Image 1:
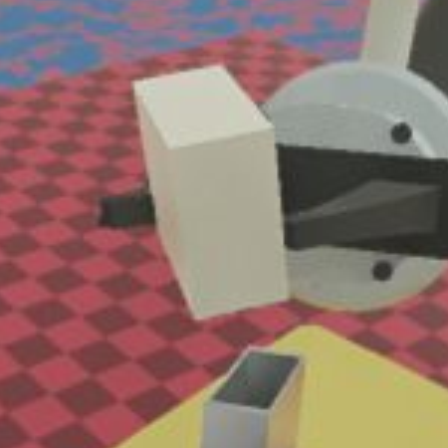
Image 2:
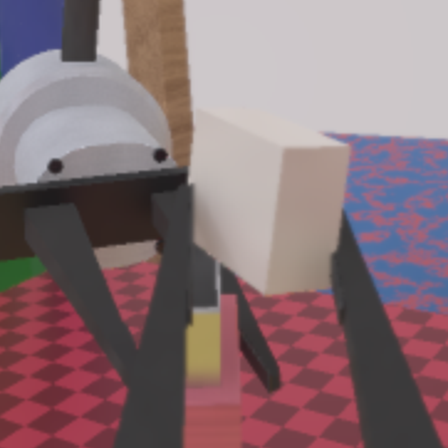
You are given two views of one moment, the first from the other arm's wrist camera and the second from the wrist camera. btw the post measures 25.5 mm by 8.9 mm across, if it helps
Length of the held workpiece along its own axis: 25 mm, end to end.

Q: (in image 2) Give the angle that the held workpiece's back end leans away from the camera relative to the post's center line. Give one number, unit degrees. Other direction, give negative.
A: 15
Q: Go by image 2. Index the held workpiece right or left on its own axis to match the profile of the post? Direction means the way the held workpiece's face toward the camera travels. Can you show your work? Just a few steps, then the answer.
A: Across its leading end, its midline runs from [219, 263] to [282, 257]
Matched to the post, that would run from [215, 256] to [288, 263]
So it's rolled about 28° right
=> Left
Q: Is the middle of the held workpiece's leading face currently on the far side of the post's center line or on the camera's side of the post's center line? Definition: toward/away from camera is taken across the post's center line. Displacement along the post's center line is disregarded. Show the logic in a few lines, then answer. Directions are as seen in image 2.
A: Image 2: leading end at [252, 260], post at [197, 271]
Image 1: leading end at [218, 265], post at [258, 377]
Let g be the gap along the axis, d the offset away from image 2's camera, and s the offset to the right in image 2
s ≈ 10.5 mm
In image 2 it looks 1.8 mm out along the axis: 0.81 g + 0.59 d - 0.02 s = 1.8
In image 1 it looks 16.4 mm out along the axis: 0.94 g - 0.34 d + 0.07 s = 16.4
Solving: g = 12.0 mm, d = -13.0 mm
=> Camera's side
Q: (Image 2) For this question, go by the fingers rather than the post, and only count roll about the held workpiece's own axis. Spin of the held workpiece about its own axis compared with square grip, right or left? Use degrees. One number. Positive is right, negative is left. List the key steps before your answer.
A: Across its leading end, its midline runs from [219, 263] to [282, 257]
Square in the fingers, that would run from [215, 256] to [288, 264]
So it's rolled about 28° right
=> 28
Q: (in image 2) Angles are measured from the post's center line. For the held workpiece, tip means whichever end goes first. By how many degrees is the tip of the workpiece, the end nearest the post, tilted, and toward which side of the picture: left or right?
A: 7° to the left
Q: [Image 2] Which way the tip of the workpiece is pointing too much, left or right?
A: It points too much to the left.
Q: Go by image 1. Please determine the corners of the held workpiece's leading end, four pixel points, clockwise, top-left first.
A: [158, 234], [238, 217], [289, 300], [195, 321]
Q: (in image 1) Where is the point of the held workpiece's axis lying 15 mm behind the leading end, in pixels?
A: [206, 171]
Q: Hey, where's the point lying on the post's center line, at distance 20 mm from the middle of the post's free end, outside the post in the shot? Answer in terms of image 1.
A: [271, 238]
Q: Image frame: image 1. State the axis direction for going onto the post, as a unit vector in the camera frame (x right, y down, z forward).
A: [-0.06, 0.93, 0.36]
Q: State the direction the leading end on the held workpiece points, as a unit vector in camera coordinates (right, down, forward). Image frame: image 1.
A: [0.14, 0.82, 0.55]
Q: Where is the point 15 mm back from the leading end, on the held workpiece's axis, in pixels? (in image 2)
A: [262, 180]
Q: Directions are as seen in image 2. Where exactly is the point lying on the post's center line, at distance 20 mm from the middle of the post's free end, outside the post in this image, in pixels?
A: [195, 185]
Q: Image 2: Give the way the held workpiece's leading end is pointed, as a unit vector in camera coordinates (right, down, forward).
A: [-0.11, 0.98, 0.13]
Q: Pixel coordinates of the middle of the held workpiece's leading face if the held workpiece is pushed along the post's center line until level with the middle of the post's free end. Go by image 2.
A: [251, 313]
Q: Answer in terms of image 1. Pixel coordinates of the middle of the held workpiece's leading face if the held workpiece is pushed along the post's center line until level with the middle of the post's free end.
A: [213, 339]
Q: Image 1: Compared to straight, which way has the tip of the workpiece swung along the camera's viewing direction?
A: Away from the camera
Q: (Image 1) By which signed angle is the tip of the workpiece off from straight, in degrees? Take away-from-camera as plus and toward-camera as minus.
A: +13°
